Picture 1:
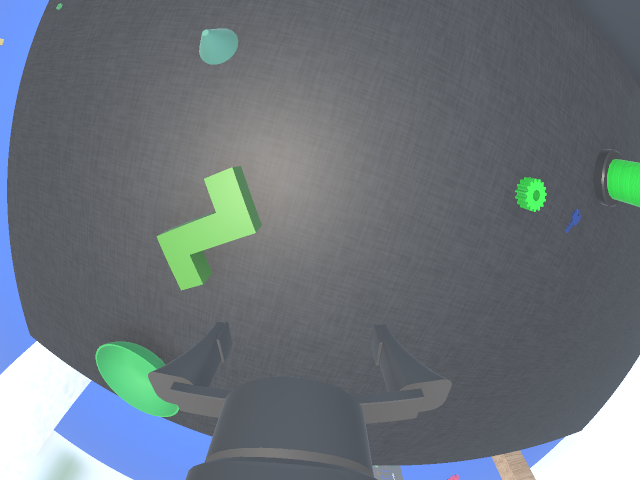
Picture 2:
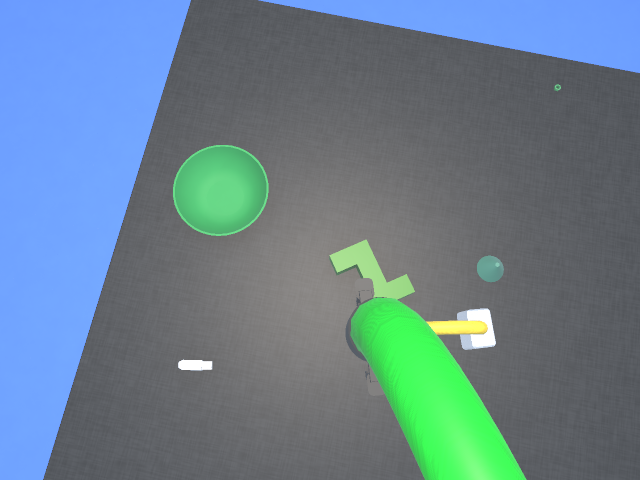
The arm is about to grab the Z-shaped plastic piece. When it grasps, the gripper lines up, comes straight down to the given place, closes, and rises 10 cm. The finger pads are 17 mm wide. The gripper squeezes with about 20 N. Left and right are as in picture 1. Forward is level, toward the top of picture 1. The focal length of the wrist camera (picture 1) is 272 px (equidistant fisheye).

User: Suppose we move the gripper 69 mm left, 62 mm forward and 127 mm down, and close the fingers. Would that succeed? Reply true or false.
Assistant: true

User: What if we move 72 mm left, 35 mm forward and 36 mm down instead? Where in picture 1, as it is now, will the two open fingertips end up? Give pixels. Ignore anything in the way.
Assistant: (149, 256) and (256, 258)

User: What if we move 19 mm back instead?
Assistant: (235, 356) and (369, 359)

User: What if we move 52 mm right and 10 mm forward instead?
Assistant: (318, 321) and (455, 314)

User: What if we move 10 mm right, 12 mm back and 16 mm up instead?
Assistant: (244, 366) and (392, 366)

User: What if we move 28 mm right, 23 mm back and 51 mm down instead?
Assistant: (287, 319) and (392, 317)

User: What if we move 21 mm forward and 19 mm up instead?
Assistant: (213, 322) and (382, 325)

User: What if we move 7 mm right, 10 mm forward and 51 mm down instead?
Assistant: (256, 282) and (370, 282)

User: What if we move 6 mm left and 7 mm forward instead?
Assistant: (218, 323) and (362, 326)
